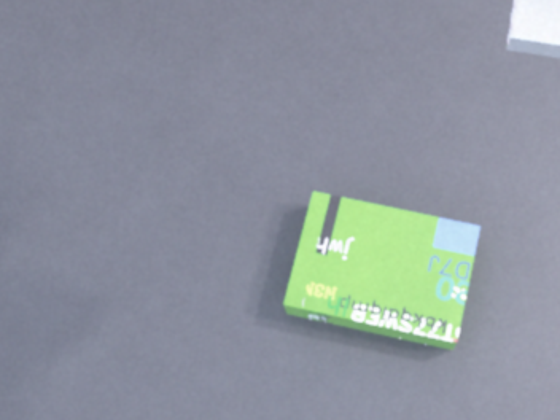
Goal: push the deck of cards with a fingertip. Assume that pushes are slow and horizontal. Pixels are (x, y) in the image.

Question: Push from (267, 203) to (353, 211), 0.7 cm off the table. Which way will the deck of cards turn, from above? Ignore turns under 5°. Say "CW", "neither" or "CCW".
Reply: CW
